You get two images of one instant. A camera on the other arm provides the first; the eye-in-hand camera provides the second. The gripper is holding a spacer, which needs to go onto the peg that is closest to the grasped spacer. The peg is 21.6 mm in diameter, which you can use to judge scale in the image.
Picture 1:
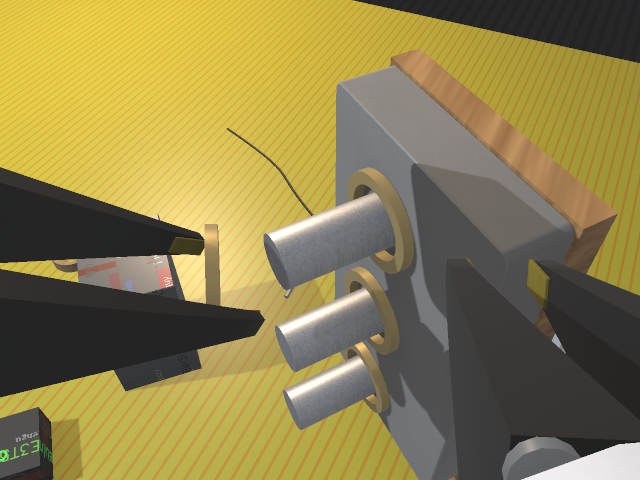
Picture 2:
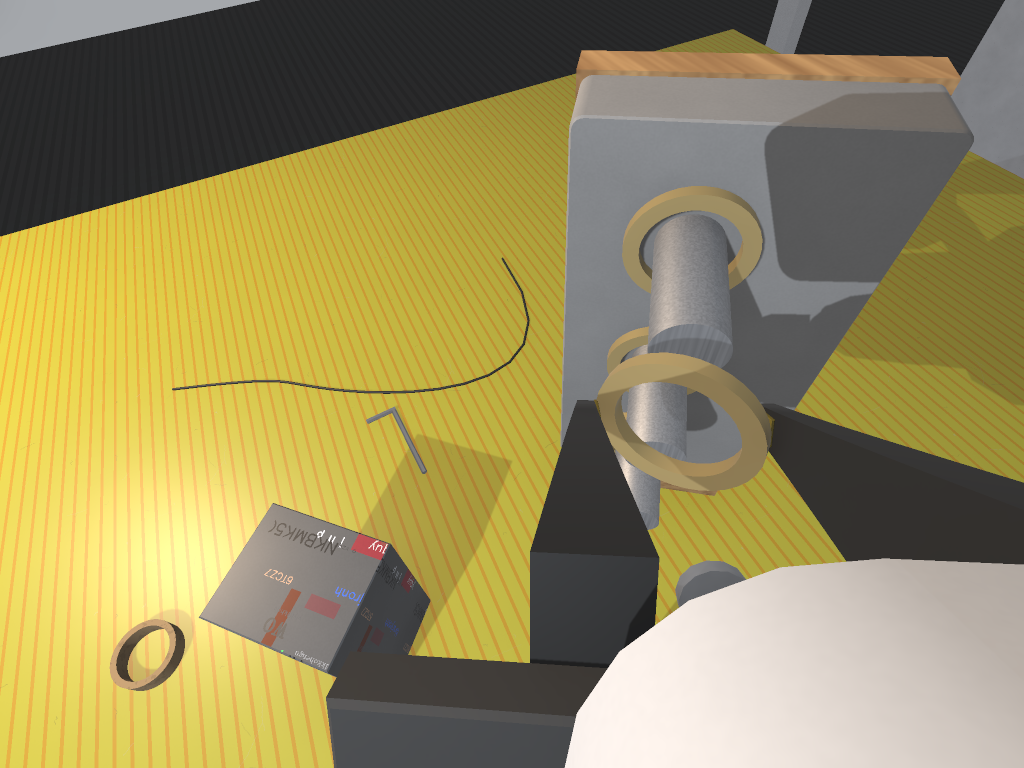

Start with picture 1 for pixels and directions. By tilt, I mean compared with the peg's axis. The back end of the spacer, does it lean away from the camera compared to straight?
Yes
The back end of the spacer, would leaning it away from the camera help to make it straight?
No
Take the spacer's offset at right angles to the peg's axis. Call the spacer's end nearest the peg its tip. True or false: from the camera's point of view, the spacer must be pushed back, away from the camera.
False
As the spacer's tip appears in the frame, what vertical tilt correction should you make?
Tip tilted up
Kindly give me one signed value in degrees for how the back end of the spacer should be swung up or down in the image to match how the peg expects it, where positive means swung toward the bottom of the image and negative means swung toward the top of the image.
+20°
